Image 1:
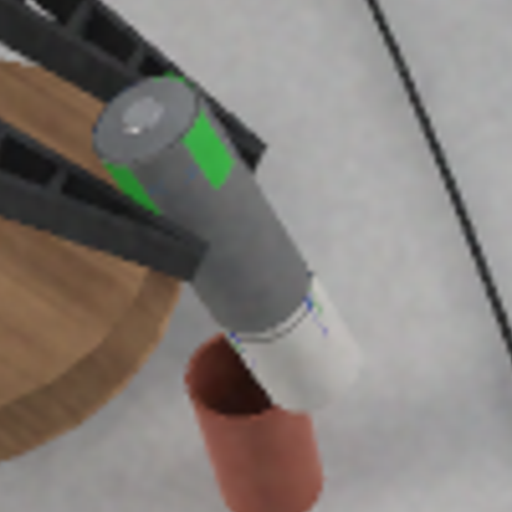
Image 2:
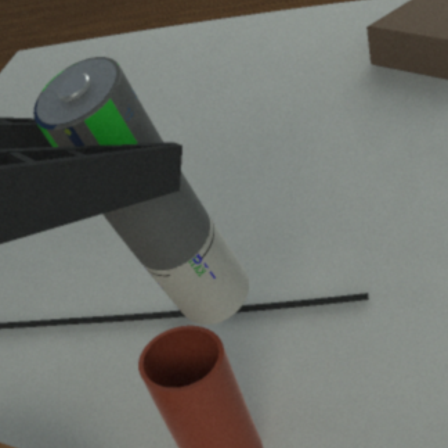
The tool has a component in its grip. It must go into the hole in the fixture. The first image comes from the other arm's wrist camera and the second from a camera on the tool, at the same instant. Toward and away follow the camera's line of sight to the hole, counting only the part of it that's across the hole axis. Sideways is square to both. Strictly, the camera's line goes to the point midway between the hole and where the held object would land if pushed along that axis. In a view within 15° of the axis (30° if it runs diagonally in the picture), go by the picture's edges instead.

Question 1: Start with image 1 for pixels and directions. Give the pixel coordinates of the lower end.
(314, 371)
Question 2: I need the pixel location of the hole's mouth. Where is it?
(242, 374)
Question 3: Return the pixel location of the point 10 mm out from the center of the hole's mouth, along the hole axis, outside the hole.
(233, 343)
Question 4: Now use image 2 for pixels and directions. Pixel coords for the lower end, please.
(214, 291)
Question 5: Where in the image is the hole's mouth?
(180, 357)
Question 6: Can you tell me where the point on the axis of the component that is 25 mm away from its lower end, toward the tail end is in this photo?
(167, 228)
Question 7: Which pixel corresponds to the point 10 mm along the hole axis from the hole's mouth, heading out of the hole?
(167, 327)
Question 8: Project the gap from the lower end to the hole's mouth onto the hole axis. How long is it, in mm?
8.4 mm
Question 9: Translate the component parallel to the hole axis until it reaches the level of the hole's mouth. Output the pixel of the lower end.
(223, 317)
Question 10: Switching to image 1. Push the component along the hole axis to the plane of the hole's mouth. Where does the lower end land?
(320, 397)
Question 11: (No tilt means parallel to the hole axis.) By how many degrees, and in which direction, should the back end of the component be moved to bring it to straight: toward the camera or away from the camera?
8°, toward the camera
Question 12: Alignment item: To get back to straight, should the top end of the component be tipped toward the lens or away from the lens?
The top end should be tipped 8° toward the lens.
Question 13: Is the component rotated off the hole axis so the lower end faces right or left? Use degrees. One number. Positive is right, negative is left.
15
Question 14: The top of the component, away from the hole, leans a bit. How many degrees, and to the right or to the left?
15° to the left
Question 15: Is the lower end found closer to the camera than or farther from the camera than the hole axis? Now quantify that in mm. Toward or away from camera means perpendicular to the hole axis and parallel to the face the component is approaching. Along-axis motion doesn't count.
8.8 mm closer
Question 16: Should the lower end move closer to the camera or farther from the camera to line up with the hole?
farther
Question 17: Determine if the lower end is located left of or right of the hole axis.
right
